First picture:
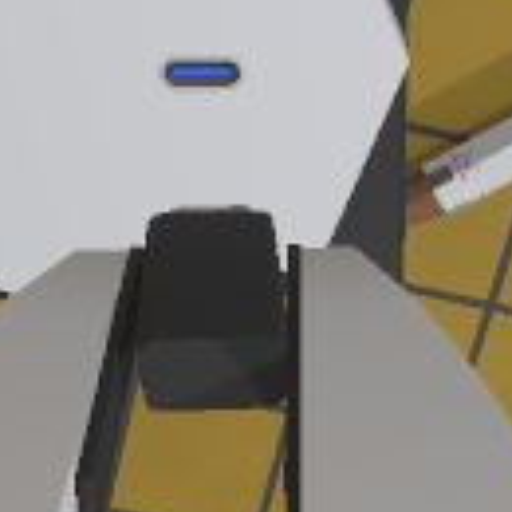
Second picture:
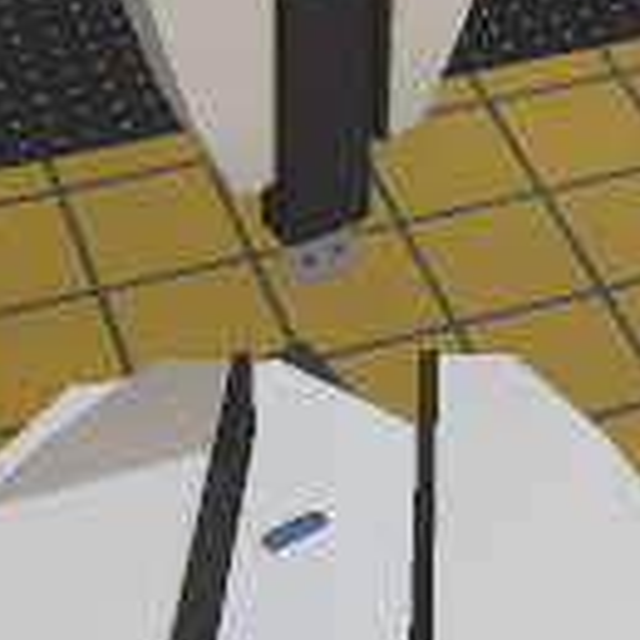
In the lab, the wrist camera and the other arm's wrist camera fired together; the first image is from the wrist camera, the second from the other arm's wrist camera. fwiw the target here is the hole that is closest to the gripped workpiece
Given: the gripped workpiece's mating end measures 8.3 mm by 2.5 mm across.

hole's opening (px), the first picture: [201, 73]
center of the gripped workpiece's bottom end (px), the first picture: [210, 218]
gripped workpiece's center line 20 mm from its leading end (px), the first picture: [212, 294]
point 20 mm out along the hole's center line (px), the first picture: [190, 133]
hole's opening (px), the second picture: [294, 530]
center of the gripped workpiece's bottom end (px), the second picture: [316, 274]
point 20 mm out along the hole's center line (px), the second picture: [292, 416]
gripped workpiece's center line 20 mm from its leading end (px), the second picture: [315, 116]
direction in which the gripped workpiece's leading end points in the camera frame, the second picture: [-0.04, 0.79, 0.62]
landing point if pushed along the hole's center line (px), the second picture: [318, 522]
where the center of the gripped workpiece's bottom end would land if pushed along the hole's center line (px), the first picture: [229, 77]
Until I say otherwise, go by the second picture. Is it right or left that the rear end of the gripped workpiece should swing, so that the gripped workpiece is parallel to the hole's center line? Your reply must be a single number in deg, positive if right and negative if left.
0
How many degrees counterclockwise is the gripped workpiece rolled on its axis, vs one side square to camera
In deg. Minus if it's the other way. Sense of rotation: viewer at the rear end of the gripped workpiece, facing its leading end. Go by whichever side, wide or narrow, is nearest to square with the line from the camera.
33
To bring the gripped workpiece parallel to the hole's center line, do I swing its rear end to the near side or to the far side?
near side
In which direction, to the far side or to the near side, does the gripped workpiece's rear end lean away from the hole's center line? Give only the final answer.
far side
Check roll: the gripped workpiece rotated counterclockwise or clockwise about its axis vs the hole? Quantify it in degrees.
0°
